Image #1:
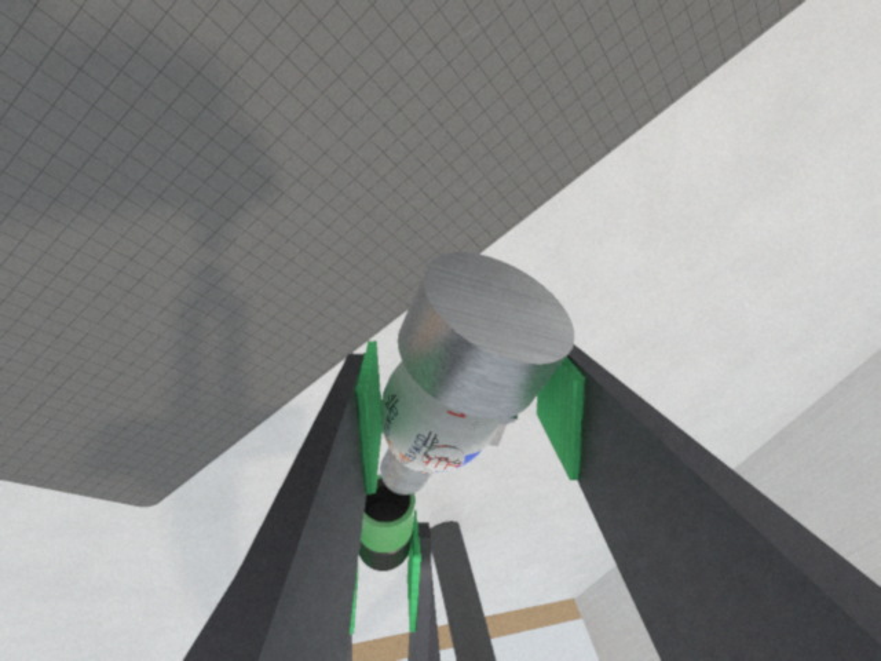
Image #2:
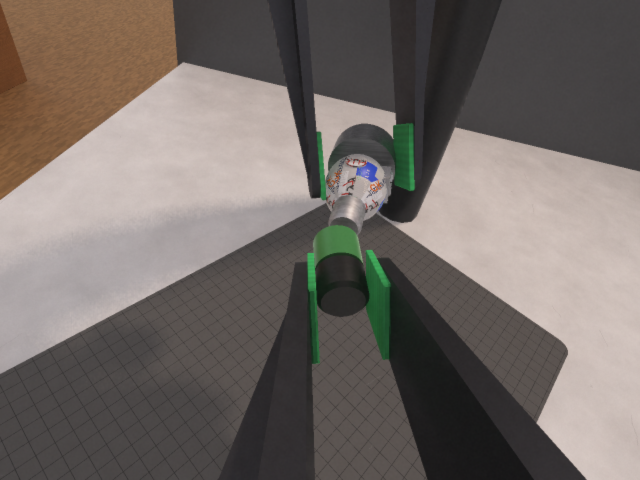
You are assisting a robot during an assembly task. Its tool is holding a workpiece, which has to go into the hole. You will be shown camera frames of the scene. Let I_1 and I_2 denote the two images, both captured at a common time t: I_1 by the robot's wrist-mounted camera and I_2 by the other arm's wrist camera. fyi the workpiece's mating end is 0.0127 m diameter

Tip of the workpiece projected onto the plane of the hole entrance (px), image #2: (346, 245)
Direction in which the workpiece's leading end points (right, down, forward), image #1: [-0.36, 0.71, 0.61]

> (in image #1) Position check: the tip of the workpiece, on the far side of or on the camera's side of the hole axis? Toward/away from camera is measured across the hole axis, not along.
Far side

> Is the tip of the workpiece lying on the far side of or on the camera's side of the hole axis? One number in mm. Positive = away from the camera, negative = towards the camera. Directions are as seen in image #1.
1.4
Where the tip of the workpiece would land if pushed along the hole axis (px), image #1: (399, 495)
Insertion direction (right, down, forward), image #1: [-0.09, 0.75, 0.66]
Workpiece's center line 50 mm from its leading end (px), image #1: (479, 339)
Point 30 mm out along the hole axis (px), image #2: (329, 196)
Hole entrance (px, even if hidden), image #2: (335, 243)
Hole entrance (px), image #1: (386, 499)
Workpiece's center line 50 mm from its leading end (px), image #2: (362, 164)

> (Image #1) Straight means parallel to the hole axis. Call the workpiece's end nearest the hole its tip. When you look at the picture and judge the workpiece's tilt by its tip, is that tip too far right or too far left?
The tip is too far left.

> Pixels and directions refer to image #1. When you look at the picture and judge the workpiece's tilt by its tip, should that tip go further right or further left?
The tip should go further right.

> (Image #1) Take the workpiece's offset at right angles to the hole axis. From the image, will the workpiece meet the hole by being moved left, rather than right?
Yes

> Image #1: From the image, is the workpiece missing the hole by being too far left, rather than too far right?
No
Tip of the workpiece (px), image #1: (401, 475)
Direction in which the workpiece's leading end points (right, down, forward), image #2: [-0.22, 0.63, -0.74]
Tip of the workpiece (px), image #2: (343, 228)
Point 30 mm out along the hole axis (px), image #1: (389, 429)

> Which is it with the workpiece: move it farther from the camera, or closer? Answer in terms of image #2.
Move it closer to the camera, 1.6 mm.

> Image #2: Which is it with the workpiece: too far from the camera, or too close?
Too far from the camera, 1.6 mm.
